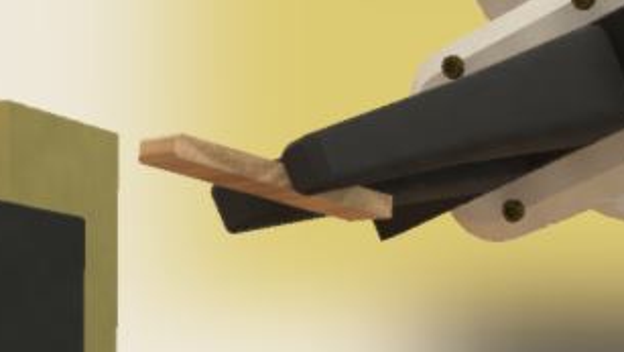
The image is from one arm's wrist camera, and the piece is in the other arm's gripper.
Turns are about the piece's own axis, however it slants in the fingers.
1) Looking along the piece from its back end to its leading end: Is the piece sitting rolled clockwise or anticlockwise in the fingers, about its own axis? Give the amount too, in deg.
Anticlockwise, 17.1 deg

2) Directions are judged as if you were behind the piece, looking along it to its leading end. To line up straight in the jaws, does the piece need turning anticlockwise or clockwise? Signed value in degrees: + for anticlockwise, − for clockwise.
-17.1

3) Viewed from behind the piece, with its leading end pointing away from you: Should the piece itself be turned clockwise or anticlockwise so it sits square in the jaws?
Clockwise

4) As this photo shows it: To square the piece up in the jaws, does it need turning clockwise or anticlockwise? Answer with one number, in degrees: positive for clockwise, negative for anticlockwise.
-17.1
